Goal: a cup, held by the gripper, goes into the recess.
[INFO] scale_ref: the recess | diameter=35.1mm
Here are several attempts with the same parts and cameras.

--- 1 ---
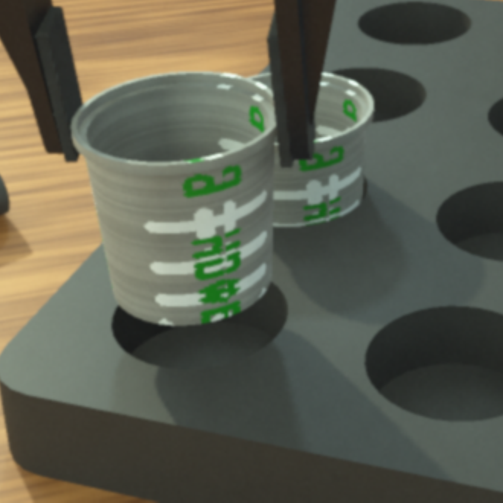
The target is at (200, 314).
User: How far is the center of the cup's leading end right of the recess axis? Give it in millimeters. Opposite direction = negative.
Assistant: -0.9
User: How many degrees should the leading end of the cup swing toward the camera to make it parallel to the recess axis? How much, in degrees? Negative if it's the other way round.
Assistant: 0
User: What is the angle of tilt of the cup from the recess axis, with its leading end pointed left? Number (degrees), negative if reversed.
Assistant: 0
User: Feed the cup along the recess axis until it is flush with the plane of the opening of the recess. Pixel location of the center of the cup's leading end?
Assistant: (196, 320)
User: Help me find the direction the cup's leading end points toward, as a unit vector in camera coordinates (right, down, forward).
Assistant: [0.02, 0.91, 0.41]

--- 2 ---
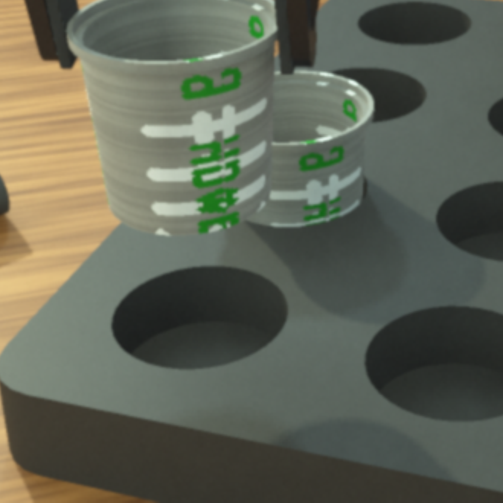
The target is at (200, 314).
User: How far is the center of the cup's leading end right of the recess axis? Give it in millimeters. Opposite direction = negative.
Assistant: 0.0
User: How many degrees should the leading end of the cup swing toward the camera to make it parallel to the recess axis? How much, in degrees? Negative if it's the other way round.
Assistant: 0
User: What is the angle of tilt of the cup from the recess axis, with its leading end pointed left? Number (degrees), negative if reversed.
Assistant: 0
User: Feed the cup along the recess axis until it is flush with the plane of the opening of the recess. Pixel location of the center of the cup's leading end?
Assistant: (200, 314)
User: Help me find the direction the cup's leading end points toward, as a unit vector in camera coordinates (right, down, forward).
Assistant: [0.01, 0.91, 0.41]

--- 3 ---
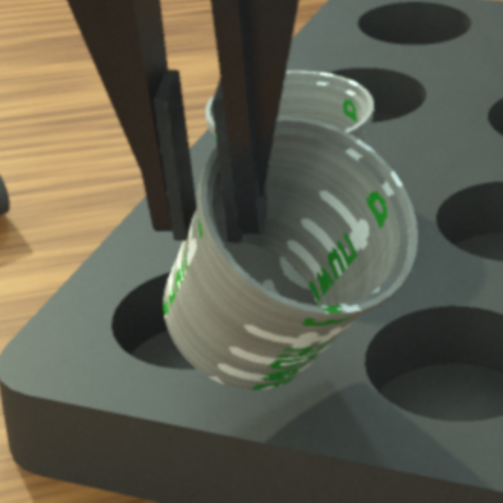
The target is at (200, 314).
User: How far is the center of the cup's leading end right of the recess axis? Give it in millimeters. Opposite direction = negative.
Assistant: 8.5
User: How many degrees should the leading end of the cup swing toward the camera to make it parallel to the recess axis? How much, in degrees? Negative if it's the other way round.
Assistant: 27
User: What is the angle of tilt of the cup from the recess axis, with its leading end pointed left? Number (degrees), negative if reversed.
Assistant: 20
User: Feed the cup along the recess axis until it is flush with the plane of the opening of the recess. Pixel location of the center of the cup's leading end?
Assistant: (248, 361)
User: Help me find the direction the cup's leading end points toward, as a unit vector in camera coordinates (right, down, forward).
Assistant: [-0.39, 0.61, 0.69]

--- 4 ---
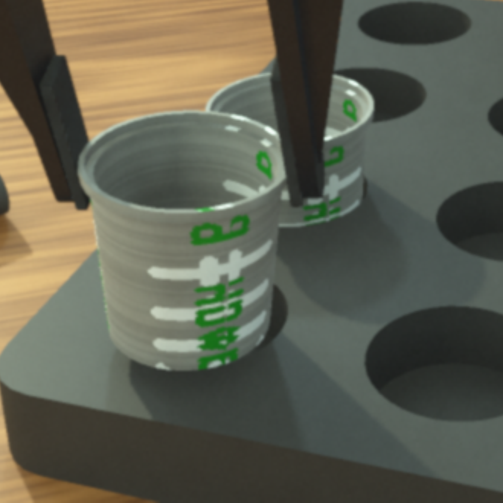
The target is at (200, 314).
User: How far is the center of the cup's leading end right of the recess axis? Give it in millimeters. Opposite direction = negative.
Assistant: -2.2
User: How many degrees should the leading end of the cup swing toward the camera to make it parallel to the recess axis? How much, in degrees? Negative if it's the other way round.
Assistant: 1
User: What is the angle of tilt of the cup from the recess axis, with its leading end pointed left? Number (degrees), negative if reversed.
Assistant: 3
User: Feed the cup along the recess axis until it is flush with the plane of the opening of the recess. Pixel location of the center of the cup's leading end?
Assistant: (191, 336)
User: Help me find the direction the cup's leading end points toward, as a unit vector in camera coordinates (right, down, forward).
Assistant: [-0.04, 0.91, 0.41]

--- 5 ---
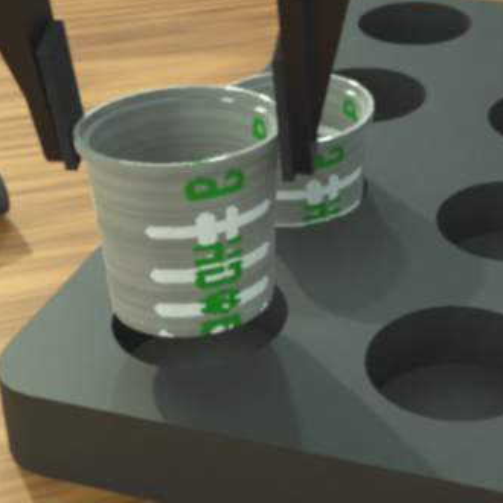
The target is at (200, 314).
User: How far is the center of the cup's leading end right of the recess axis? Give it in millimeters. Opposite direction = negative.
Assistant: -1.0
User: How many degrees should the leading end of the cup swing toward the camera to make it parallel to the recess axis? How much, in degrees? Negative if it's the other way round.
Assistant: -4
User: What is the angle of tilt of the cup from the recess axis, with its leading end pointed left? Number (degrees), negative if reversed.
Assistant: 1
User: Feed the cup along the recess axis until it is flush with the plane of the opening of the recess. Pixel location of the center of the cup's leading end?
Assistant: (196, 333)
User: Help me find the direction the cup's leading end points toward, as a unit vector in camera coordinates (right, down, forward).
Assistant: [0.02, 0.94, 0.34]

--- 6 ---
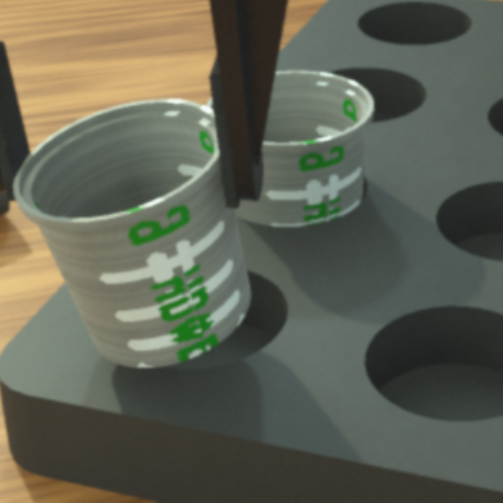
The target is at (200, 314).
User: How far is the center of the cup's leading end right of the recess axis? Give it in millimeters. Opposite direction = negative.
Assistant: -5.4
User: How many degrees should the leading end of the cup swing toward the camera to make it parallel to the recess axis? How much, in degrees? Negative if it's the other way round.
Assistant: 3
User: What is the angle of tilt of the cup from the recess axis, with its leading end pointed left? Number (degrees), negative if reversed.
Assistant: -10
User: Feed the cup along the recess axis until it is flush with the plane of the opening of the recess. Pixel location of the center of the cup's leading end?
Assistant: (174, 343)
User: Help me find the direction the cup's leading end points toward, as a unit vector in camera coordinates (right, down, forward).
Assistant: [0.18, 0.86, 0.47]

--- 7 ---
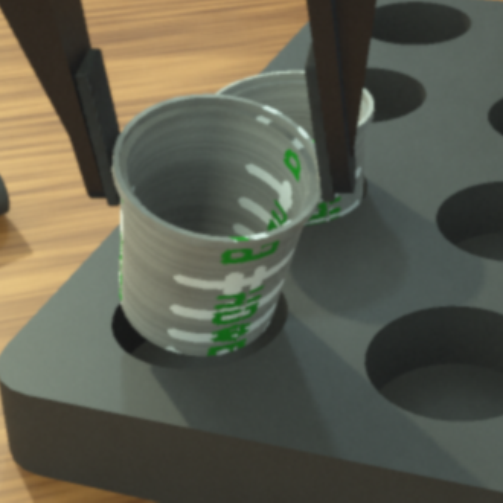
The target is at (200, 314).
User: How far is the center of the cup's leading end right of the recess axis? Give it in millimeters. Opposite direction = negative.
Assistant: 0.0
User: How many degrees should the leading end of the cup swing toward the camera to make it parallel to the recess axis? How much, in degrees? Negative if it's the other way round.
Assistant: 16
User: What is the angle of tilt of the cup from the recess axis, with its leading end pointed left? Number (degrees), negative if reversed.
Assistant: 9
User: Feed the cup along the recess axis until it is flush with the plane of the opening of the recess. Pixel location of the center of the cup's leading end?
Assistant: (200, 314)
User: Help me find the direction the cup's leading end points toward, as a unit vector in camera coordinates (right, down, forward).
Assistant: [-0.20, 0.77, 0.60]

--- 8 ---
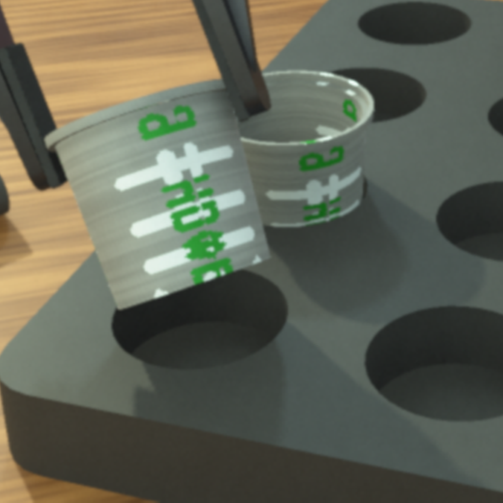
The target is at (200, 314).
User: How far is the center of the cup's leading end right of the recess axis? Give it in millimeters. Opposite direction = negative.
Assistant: -0.5
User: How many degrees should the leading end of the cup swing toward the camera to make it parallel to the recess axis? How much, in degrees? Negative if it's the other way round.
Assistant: -33
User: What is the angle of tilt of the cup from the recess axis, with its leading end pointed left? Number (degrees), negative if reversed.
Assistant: -13
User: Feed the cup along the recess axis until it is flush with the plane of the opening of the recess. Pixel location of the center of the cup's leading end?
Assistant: (198, 321)
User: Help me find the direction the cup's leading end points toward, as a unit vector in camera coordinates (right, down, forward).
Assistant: [0.32, 0.94, -0.11]
